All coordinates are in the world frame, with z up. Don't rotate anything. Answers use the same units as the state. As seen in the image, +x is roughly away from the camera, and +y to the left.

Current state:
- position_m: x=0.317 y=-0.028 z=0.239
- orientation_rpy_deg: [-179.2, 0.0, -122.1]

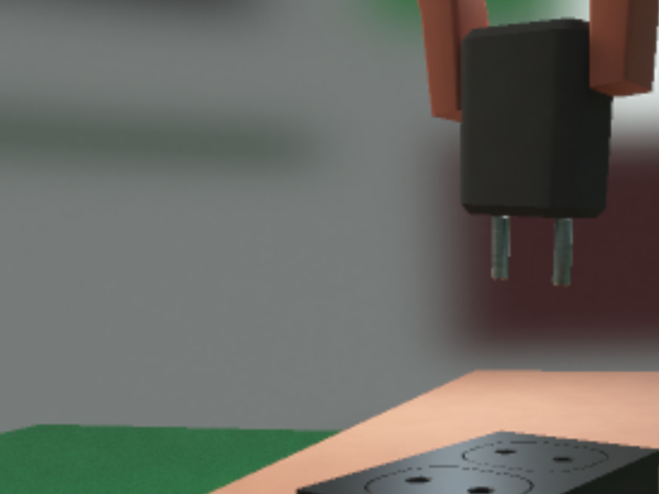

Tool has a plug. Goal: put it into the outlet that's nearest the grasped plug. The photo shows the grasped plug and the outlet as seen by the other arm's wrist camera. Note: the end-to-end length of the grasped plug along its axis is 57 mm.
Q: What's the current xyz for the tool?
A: x=0.317 y=-0.028 z=0.239
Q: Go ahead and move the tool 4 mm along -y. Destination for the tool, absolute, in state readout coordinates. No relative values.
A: x=0.317 y=-0.032 z=0.239
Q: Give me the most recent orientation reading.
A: [-179.2, 0.0, -122.1]
